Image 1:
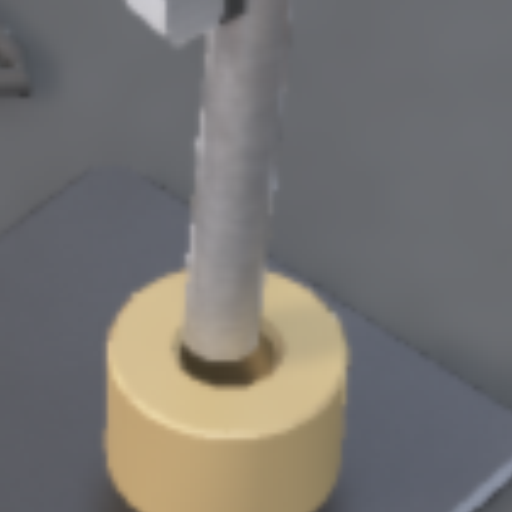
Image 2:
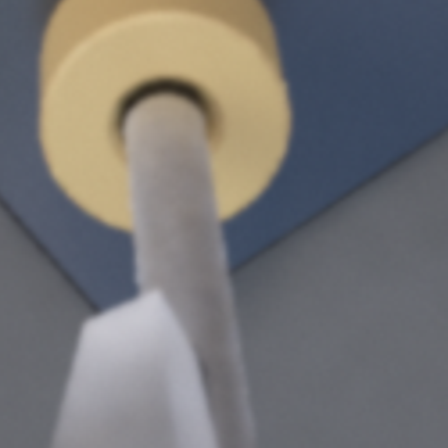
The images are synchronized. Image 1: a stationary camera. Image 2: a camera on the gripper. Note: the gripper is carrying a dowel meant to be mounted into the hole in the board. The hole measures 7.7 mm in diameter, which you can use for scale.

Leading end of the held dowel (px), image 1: (220, 339)
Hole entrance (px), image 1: (228, 347)
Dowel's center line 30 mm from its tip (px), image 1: (246, 57)
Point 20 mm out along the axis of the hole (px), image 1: (236, 168)
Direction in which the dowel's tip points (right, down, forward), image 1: [-0.05, 0.79, 0.61]
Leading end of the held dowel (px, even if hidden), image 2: (164, 126)
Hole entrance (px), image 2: (166, 127)
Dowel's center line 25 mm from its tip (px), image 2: (187, 305)
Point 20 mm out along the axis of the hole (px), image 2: (178, 256)
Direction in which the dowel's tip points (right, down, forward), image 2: [-0.12, -0.40, 0.91]
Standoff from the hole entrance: 1.3 mm
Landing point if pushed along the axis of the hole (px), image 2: (163, 119)
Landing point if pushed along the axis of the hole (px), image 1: (219, 350)

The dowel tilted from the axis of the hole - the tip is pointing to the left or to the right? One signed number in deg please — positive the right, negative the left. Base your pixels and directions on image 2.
-1

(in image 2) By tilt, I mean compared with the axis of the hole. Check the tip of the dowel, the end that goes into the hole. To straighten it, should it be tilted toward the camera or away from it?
Away from it

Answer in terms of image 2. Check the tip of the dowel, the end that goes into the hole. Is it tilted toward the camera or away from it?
Toward the camera

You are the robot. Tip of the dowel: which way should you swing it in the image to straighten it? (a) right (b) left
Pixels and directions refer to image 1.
a

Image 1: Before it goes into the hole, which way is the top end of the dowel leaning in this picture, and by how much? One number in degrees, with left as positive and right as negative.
-2°
